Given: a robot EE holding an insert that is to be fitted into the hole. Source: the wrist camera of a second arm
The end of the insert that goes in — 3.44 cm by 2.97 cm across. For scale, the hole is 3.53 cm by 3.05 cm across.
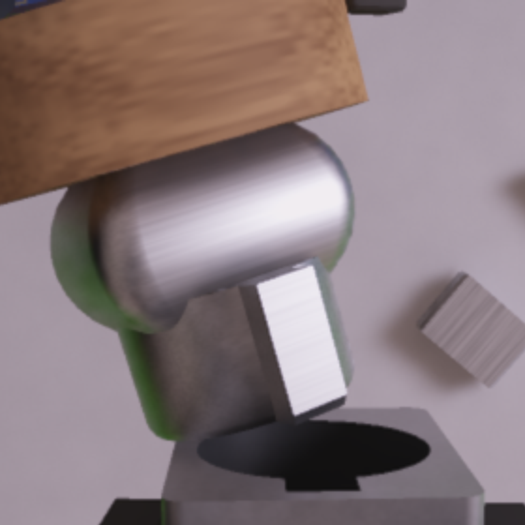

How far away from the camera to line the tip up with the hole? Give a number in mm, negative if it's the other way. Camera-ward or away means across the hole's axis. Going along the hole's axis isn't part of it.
-9.4
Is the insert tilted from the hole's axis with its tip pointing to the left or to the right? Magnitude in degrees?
15 deg right
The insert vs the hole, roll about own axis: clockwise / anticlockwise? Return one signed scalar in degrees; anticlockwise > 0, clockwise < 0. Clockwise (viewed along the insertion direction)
27
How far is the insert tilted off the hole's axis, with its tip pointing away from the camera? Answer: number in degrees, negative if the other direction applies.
1
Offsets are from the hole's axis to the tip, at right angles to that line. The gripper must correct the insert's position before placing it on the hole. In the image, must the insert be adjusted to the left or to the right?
To the right
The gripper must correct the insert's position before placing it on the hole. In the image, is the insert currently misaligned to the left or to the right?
To the left
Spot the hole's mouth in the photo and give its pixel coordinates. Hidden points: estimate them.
[313, 446]
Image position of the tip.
[253, 403]
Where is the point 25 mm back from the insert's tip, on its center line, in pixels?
[201, 226]
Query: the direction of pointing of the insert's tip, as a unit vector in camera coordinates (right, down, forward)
[0.27, 0.93, 0.26]
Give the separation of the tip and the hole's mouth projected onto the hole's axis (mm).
3.8
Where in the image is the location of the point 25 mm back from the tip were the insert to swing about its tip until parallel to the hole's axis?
[251, 218]
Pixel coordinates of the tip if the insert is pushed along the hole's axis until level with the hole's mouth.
[254, 430]
